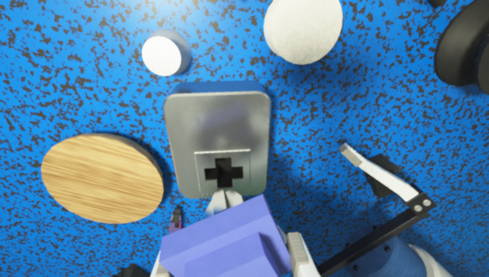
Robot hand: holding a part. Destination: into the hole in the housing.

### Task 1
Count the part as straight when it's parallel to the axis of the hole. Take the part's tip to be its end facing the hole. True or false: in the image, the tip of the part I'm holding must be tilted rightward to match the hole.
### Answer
True
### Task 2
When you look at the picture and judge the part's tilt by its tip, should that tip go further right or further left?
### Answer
The tip should go further right.
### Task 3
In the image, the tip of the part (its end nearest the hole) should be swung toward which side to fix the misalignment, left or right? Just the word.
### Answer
right
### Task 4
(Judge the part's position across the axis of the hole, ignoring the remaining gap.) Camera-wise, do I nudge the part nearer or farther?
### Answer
nearer
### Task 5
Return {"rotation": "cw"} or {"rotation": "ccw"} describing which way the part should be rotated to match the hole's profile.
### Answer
{"rotation": "cw"}
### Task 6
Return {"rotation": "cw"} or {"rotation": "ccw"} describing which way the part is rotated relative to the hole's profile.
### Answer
{"rotation": "ccw"}
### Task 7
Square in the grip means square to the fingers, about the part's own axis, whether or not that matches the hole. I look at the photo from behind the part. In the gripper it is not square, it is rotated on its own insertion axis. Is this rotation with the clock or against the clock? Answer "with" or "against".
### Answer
against
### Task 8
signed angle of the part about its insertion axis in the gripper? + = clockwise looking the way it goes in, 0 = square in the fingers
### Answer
-20°
